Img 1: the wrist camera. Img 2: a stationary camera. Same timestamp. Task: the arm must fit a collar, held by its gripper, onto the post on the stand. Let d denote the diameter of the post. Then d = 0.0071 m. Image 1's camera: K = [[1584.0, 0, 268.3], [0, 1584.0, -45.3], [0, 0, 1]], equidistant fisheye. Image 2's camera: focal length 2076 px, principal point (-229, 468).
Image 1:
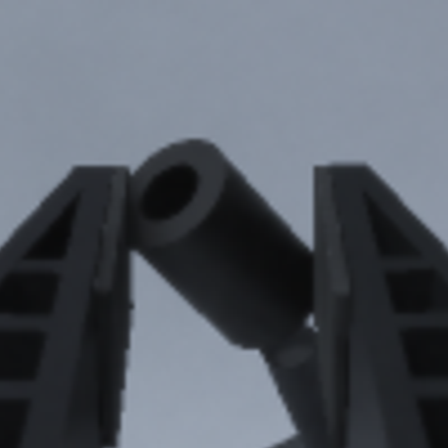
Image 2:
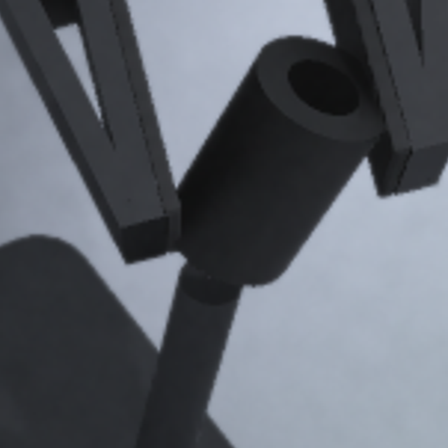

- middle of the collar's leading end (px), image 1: (271, 298)
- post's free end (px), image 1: (288, 343)
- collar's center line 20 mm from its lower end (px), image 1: (179, 202)
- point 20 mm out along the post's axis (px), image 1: (244, 240)
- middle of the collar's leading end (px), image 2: (226, 236)
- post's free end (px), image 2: (211, 279)
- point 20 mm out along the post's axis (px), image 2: (245, 154)
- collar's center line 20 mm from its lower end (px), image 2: (314, 101)
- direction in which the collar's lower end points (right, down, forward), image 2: [-0.27, 0.58, 0.77]
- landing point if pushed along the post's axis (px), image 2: (212, 285)
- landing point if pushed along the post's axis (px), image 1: (288, 338)
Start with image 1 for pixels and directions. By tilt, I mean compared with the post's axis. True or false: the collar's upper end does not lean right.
true
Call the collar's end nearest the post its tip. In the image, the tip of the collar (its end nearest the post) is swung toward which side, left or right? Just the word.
right
